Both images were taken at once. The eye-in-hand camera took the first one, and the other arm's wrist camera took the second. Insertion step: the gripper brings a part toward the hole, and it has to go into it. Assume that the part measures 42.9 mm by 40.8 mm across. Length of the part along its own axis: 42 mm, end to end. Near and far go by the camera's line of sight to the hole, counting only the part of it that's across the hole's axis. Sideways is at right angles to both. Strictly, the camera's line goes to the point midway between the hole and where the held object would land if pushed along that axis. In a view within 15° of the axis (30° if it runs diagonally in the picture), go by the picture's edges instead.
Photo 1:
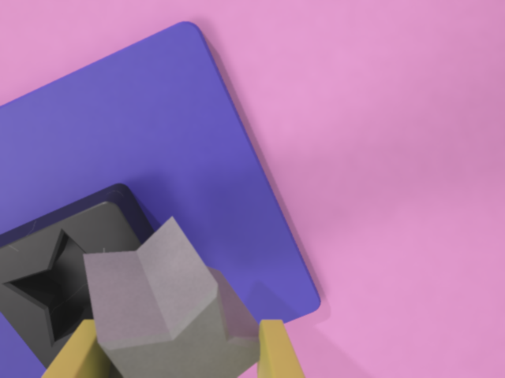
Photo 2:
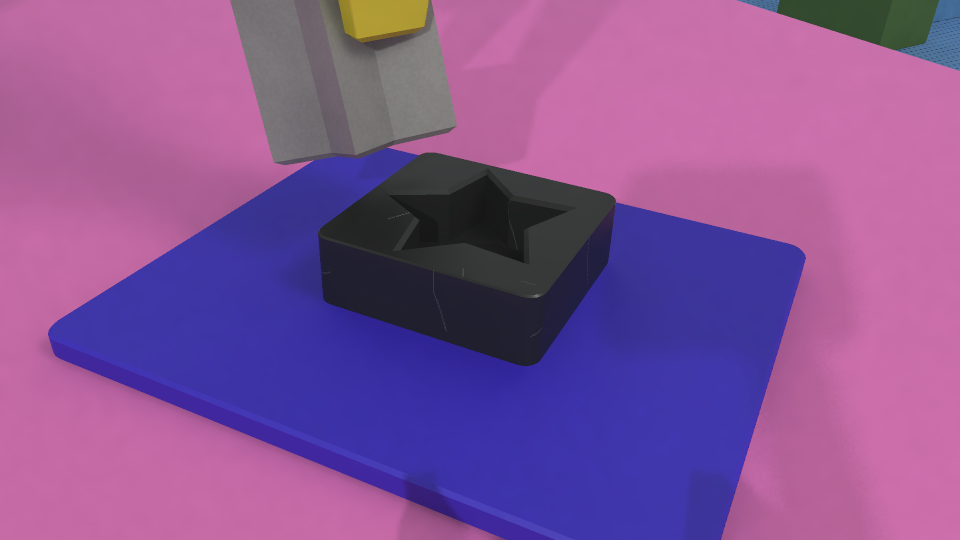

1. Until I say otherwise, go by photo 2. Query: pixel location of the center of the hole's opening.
[473, 213]

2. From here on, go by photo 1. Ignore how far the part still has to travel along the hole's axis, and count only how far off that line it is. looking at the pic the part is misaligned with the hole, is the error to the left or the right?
to the right

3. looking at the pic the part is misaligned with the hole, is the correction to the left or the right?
to the left

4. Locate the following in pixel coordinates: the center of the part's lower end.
[149, 281]

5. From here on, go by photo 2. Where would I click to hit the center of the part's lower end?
[369, 145]

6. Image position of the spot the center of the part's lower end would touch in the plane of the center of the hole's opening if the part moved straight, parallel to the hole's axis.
[371, 186]

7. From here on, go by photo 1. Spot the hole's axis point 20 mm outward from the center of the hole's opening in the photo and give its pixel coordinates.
[59, 334]

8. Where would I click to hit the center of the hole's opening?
[80, 294]

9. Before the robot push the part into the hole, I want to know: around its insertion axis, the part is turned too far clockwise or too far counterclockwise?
Too far clockwise

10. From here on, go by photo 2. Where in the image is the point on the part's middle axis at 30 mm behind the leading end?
[339, 15]

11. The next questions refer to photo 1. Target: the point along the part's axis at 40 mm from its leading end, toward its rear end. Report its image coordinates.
[186, 369]

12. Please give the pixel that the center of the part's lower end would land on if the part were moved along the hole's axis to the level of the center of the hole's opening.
[154, 263]

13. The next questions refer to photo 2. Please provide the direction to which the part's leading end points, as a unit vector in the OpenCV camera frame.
[0.19, 0.94, 0.28]

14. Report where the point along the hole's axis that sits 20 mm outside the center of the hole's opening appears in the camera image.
[476, 132]

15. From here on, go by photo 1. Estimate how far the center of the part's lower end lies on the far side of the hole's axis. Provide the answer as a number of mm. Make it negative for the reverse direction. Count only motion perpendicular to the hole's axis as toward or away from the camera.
-20.7

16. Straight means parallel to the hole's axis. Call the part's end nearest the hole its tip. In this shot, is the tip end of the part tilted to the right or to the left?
It's tilted to the left.

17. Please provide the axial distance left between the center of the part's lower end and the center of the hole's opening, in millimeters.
10.9 mm

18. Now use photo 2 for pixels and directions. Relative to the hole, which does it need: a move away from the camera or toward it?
toward

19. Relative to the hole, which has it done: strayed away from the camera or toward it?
away
